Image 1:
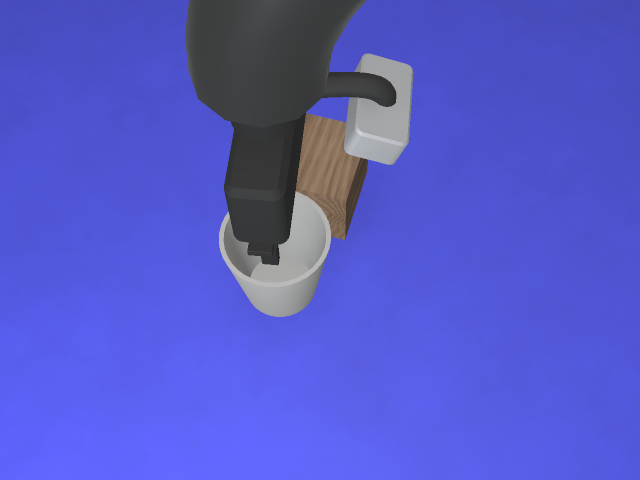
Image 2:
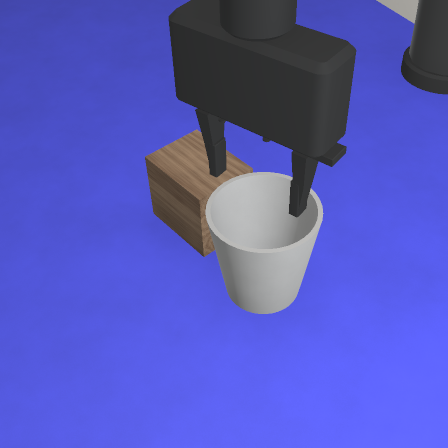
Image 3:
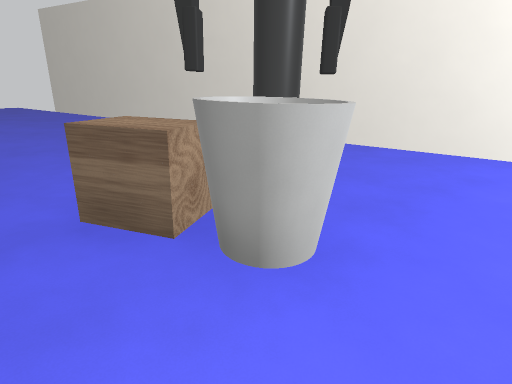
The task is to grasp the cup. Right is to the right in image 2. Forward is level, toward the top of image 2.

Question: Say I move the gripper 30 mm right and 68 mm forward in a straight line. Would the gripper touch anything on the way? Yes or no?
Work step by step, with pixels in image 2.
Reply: Path of the gripper's tip: [256, 190] to [292, 131]
Height above the table: 95 mm to 95 mm
Nothing is in the way.
Answer: No
